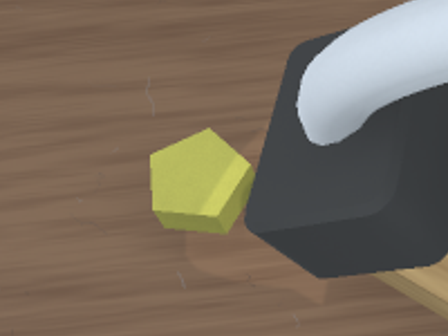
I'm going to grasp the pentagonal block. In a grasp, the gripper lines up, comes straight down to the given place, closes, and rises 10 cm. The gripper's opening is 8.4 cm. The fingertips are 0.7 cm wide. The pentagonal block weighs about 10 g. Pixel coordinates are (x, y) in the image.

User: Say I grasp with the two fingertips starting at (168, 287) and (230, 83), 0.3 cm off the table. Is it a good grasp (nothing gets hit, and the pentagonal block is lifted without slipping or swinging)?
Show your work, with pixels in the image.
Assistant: Way in: clear.
The fingers overlap it by 1.0 cm from their tips.
Width at the pads: 3.4 cm
Once gripped, the pads press on it head-on.
Weight: about 10 g
Center of mass: (201, 183), 0.3 cm horizontally from the middle of where it's gripped
The pads can hold that.
Answer: Yes
